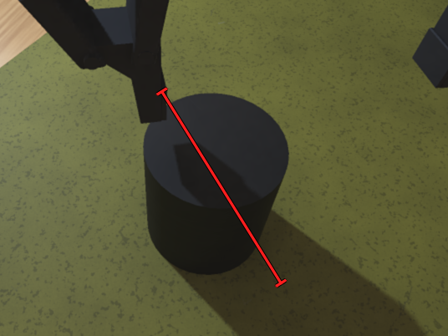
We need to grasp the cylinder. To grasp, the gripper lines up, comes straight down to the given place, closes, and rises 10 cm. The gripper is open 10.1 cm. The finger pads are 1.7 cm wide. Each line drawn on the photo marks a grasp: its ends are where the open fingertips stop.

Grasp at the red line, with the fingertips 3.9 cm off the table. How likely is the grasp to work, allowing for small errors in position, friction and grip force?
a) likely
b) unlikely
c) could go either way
a
